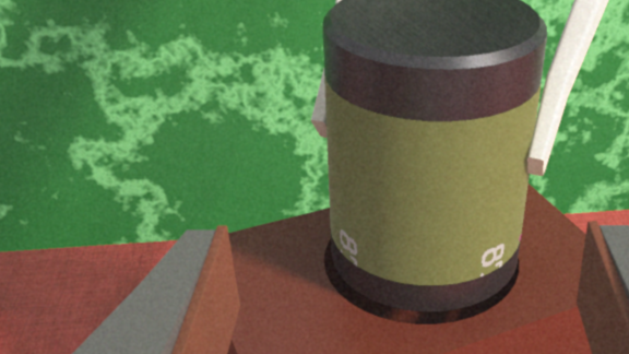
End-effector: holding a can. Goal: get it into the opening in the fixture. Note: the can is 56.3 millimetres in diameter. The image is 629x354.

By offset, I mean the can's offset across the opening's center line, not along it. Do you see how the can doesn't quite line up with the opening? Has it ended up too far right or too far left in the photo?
It's ended up too far right.
